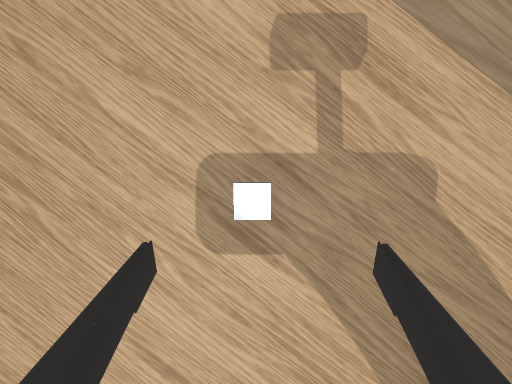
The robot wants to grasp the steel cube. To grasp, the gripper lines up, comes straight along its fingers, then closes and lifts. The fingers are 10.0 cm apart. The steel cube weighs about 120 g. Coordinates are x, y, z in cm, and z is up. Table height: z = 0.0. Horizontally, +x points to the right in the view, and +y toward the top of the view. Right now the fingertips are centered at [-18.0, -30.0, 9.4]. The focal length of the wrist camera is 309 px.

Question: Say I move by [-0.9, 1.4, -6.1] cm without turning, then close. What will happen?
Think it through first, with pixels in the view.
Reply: Open fingertips: [173, 210] and [327, 211]
Their height above the table: 3.3 cm
Way in: clear.
Between the pads: nothing. They close 0.6 cm short of it.
Answer: The fingers miss it, and close on air.

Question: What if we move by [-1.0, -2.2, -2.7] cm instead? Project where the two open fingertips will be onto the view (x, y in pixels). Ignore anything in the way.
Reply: [154, 283] and [337, 285]

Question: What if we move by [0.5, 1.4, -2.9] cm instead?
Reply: [182, 217] and [366, 218]

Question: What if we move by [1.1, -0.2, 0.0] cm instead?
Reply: [177, 261] and [398, 262]

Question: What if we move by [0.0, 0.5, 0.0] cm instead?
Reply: [154, 246] and [375, 247]
